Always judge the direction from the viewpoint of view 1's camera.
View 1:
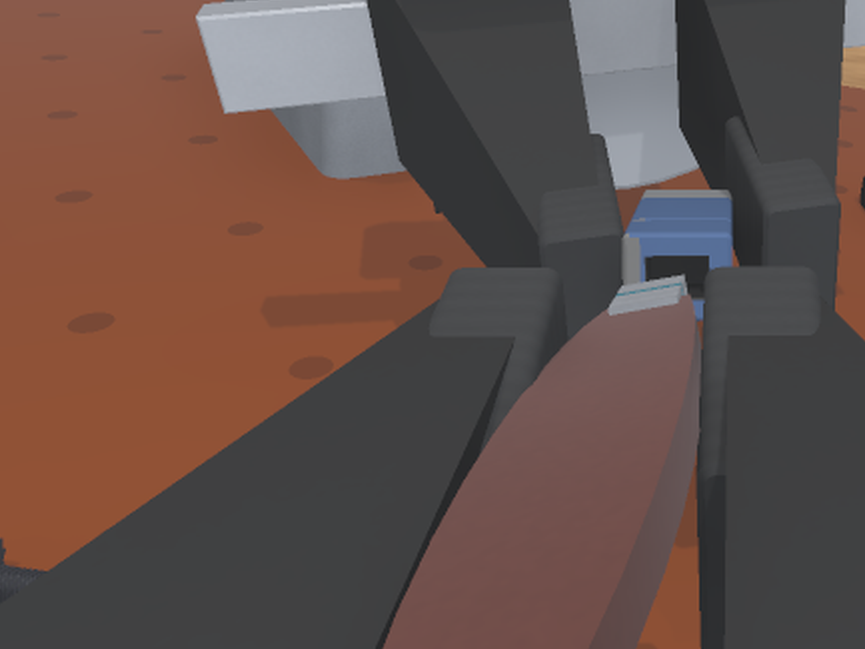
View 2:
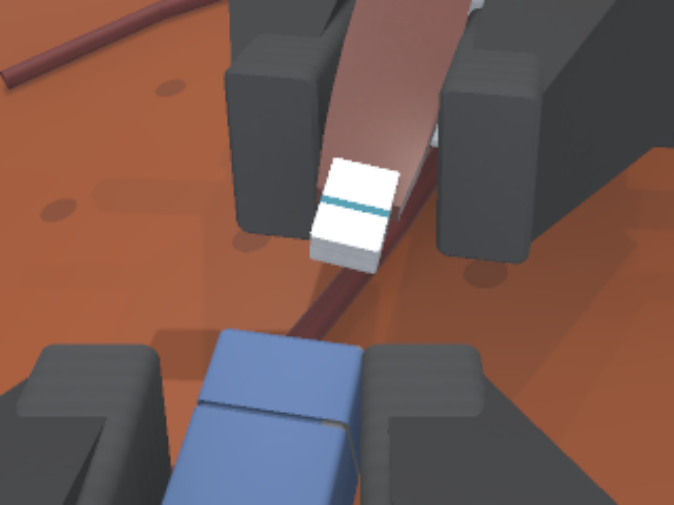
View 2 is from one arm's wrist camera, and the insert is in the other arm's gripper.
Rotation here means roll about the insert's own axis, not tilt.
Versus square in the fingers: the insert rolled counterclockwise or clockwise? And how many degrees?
Counterclockwise, 10°
